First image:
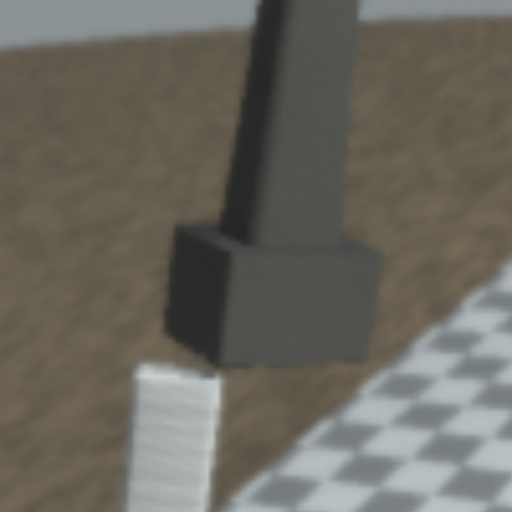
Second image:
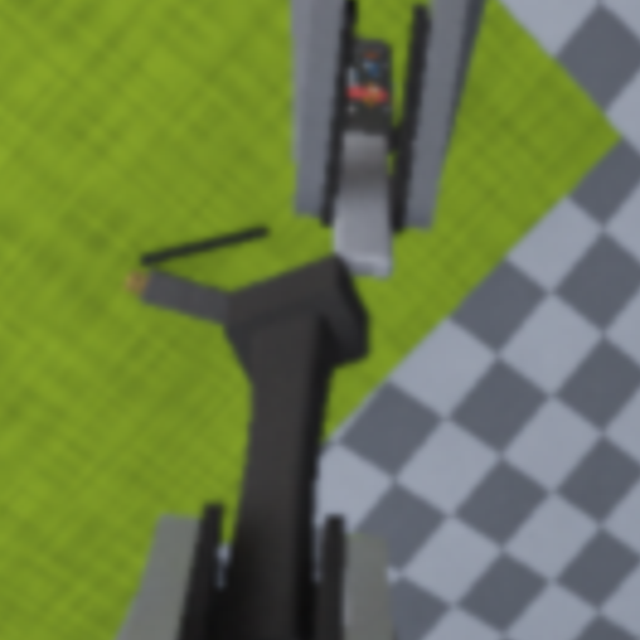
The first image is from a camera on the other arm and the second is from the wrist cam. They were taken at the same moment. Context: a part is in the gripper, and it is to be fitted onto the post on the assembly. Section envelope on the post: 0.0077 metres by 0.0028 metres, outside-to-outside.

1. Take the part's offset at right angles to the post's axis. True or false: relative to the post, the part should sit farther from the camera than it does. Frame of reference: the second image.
False
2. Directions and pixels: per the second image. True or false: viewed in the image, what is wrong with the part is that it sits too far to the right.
False
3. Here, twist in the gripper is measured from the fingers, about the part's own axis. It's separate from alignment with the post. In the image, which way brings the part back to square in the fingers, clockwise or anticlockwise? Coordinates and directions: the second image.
clockwise
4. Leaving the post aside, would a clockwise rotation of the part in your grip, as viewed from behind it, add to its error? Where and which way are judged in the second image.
No
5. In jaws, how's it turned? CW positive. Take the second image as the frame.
-29.0°
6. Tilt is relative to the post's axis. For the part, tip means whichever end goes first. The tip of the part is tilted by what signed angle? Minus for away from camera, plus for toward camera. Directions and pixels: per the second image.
+4.9°
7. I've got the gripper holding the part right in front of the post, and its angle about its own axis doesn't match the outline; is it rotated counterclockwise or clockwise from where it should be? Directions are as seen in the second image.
It's rotated 29.0° counterclockwise from where it should be.
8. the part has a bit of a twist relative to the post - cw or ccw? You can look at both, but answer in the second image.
ccw
